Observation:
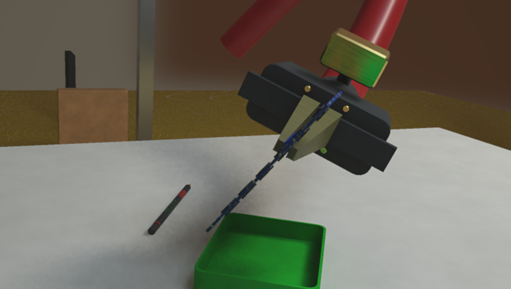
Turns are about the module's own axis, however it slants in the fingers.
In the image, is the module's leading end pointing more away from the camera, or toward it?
toward

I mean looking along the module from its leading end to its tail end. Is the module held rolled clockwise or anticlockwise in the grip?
clockwise

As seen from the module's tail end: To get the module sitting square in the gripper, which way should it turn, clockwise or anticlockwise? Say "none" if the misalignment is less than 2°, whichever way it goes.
clockwise

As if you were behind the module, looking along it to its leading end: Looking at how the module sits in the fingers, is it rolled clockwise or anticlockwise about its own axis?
anticlockwise
